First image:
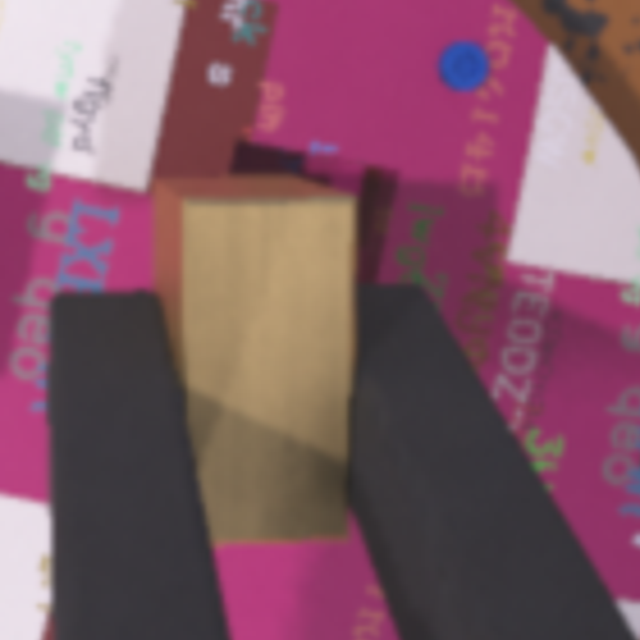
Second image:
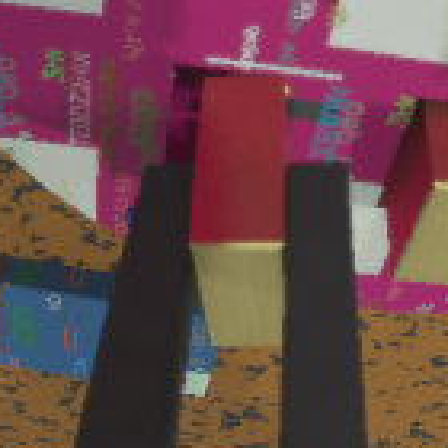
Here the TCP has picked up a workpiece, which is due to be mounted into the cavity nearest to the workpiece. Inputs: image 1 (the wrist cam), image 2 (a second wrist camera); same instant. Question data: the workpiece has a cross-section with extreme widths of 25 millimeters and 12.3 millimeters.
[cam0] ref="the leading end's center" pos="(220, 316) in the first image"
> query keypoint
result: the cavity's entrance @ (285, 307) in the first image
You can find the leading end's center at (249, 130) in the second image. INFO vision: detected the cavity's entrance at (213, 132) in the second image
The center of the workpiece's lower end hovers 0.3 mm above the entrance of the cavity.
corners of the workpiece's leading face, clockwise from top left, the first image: (157, 182), (284, 180), (281, 446), (154, 449)
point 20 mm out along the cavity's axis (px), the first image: (323, 335)
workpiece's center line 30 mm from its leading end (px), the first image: (262, 366)
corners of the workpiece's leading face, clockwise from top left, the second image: (207, 76), (281, 74), (286, 178), (221, 180)
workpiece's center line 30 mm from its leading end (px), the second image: (243, 279)
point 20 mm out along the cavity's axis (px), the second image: (205, 226)
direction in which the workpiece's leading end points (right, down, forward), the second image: [-0.02, -0.72, 0.70]
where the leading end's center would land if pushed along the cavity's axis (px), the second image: (249, 129)
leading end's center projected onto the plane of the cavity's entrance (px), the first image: (220, 315)
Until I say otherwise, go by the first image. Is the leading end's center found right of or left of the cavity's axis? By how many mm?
left, 6.0 mm
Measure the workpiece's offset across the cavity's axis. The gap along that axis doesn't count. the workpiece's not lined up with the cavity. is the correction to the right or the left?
to the right
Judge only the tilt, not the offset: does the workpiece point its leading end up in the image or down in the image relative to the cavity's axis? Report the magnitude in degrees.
up, 0.5°
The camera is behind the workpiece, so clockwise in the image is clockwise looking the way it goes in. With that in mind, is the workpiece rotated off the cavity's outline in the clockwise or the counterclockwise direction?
It's rotated off in the counterclockwise direction.
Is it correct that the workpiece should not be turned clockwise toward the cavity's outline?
No
